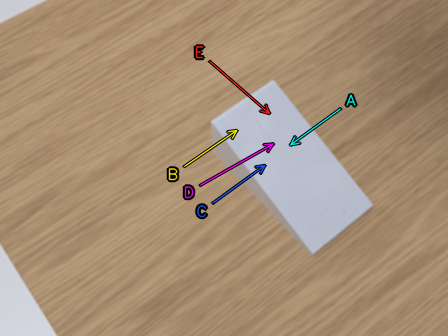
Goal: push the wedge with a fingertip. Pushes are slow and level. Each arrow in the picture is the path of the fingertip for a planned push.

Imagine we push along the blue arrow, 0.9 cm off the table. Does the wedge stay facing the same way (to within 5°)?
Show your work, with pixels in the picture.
The push goes from [212, 203] to [264, 165].
In the picture, it goes mostly right.
The center of mass is at [277, 155].
The push's line passes through the center of mass.
Pushing right, through the center of mass, slides it with almost no turn.
Answer: Yes
